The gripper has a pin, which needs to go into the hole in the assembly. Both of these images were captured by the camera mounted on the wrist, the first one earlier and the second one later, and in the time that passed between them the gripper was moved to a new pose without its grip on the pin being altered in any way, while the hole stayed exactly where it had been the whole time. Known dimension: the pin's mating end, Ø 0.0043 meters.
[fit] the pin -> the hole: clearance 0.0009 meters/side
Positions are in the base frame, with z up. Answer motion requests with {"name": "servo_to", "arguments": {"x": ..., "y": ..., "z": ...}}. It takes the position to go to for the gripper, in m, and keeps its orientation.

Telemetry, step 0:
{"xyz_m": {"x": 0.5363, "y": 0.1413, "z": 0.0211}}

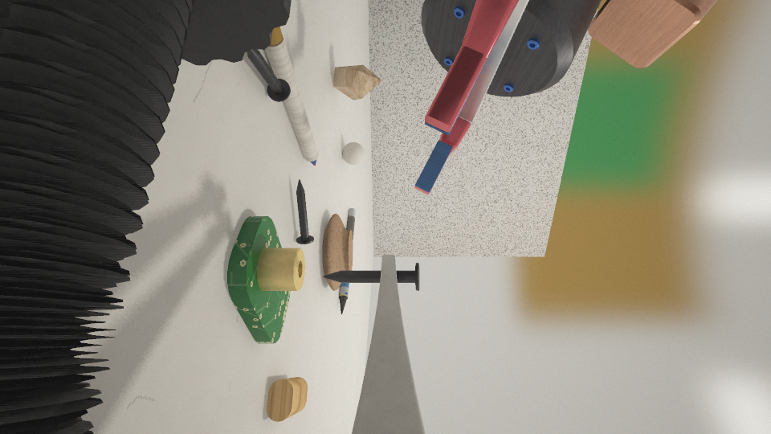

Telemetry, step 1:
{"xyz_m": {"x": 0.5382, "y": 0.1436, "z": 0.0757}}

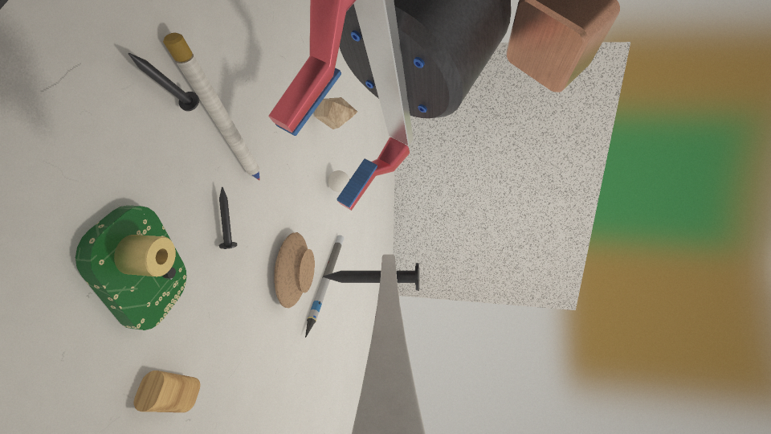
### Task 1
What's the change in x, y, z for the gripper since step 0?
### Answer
{"x": 0.0019, "y": 0.0023, "z": 0.0546}
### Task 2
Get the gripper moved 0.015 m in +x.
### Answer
{"name": "servo_to", "arguments": {"x": 0.5532, "y": 0.1436, "z": 0.0757}}
